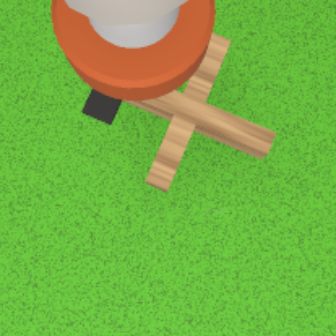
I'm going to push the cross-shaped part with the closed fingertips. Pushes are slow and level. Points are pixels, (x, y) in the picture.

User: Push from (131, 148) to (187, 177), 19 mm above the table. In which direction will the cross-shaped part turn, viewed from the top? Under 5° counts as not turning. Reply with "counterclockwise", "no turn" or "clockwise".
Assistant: counterclockwise

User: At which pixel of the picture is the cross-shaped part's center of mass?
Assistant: (188, 112)

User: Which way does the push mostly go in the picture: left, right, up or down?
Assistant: right
